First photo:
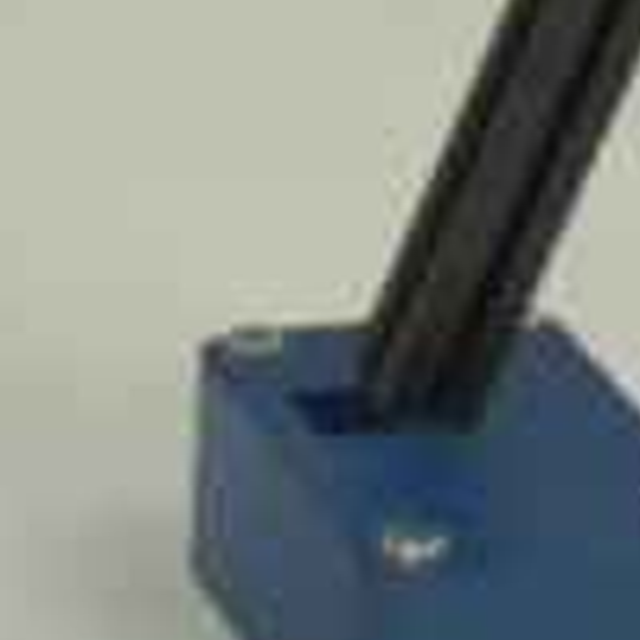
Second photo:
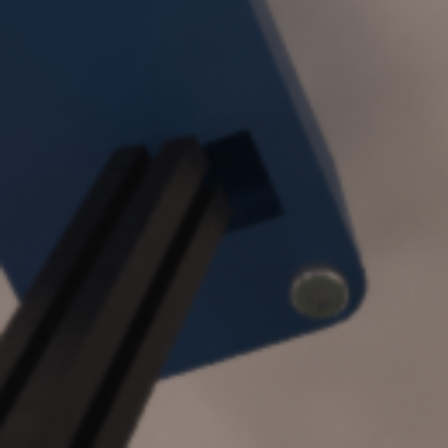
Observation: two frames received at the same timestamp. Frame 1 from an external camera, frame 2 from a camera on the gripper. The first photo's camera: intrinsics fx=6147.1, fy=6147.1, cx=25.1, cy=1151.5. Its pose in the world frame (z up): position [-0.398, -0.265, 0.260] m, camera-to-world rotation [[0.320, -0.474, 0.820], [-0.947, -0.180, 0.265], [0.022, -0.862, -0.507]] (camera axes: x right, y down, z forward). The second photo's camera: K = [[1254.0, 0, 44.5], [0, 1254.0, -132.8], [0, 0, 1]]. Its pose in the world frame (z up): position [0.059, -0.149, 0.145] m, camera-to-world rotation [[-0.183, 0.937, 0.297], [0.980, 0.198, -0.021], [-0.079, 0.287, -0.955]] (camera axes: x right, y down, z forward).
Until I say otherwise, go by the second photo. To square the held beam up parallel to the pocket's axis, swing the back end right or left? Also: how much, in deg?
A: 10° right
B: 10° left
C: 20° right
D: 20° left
C
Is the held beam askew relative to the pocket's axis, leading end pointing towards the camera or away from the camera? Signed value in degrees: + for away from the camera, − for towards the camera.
-7
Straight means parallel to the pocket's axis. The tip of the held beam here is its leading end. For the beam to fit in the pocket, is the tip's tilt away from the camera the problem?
No
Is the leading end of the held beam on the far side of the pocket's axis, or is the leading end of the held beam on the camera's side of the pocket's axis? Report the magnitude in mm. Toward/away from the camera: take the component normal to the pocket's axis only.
camera's side, 3 mm
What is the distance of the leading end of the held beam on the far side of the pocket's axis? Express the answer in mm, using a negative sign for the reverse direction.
-3
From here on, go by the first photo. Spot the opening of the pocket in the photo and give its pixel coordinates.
[358, 410]
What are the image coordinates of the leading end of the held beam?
[409, 399]
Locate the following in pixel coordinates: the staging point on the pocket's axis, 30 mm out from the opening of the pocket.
[374, 113]
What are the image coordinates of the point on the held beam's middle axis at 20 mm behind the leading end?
[494, 209]
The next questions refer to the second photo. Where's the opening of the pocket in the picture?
[218, 188]
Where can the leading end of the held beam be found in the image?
[173, 180]
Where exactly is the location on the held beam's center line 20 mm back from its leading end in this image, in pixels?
[104, 309]
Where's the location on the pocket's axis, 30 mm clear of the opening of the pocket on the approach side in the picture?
[237, 372]
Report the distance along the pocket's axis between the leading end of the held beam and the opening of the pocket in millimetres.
2 mm
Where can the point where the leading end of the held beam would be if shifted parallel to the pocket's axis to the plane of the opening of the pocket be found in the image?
[173, 168]
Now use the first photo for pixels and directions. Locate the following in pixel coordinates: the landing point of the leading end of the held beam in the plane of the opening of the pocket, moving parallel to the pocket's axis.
[408, 423]
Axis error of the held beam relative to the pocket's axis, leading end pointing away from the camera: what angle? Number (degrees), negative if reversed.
-8
